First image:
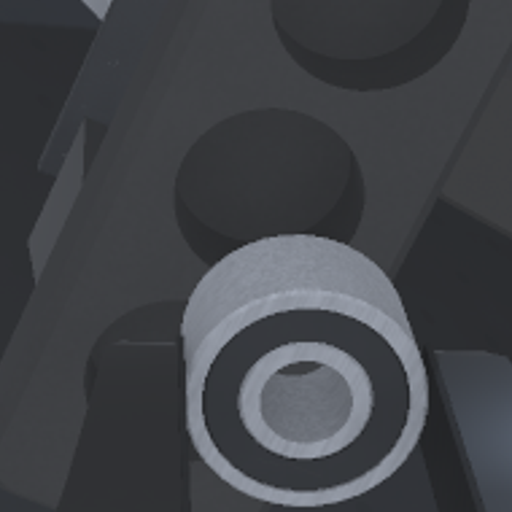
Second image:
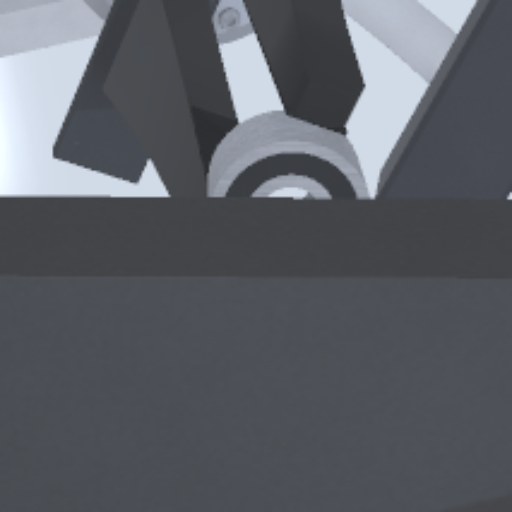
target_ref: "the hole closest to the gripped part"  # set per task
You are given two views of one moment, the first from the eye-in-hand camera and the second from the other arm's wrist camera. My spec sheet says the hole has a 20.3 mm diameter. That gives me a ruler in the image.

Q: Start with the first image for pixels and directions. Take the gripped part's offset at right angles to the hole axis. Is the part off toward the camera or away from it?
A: away
